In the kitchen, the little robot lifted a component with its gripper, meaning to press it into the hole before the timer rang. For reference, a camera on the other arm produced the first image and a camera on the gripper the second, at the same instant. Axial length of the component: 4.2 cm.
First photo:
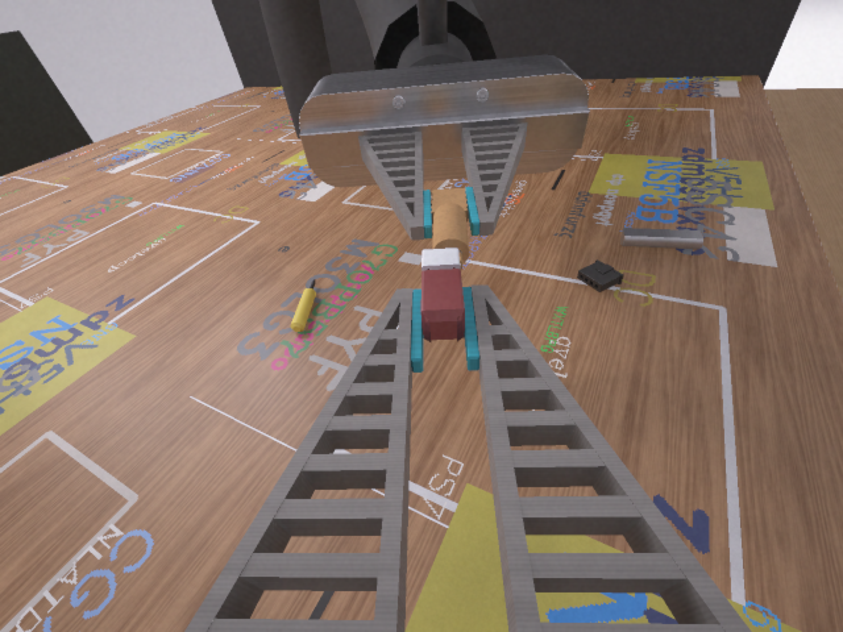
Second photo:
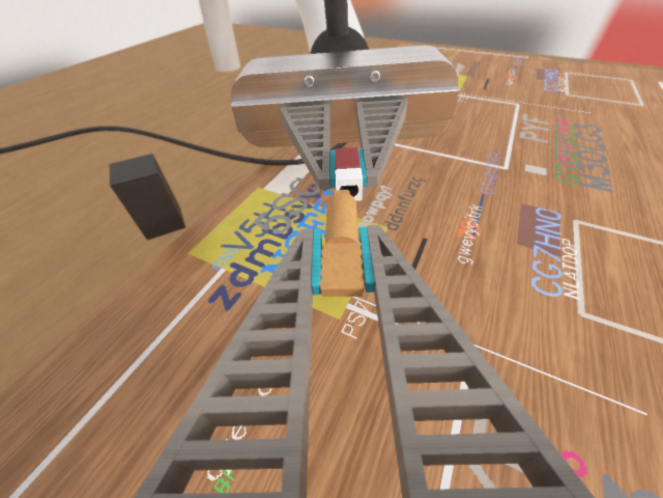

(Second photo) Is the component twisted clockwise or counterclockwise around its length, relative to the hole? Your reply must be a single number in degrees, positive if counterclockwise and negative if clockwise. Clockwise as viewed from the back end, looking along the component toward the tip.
-1
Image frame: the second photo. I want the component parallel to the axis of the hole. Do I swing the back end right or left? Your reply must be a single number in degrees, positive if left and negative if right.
-1
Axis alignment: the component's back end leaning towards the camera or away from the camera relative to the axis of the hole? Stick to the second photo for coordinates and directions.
Away
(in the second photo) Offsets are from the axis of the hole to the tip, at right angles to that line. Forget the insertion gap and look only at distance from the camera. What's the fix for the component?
Move it toward the camera.
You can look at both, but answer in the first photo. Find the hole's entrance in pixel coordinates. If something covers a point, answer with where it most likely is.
(440, 263)
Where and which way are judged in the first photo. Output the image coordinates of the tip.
(451, 265)
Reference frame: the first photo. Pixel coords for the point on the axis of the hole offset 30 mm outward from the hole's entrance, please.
(438, 206)
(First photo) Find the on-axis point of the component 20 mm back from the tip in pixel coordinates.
(449, 227)
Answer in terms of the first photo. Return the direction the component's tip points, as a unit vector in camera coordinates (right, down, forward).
[-0.04, 0.68, -0.73]
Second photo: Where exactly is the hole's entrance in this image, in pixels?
(349, 190)
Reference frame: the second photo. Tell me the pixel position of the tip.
(341, 193)
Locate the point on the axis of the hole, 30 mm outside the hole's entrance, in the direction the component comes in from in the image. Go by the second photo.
(353, 251)
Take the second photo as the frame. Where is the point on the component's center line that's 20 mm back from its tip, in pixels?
(341, 233)
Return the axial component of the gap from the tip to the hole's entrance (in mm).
0.3
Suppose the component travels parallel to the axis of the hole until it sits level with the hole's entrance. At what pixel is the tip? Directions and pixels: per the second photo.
(341, 193)
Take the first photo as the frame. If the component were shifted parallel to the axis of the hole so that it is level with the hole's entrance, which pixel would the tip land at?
(451, 266)
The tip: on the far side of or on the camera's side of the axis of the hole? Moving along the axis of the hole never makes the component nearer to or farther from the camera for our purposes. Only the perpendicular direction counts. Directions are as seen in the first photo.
Far side
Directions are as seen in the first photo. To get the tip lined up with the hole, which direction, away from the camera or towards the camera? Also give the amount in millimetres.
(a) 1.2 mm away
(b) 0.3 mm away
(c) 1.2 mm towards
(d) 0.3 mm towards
c
